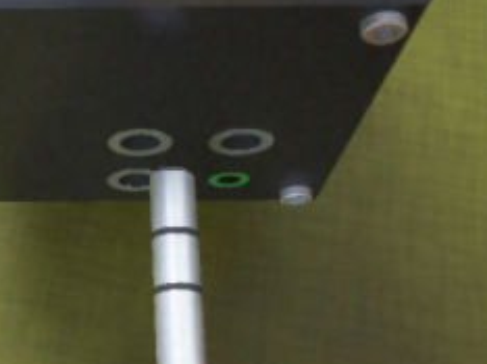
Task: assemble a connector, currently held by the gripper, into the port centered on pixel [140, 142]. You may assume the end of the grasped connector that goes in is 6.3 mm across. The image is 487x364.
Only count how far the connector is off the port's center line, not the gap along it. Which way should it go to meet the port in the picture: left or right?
Left

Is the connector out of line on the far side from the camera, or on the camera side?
On the camera side, 16.1 mm.
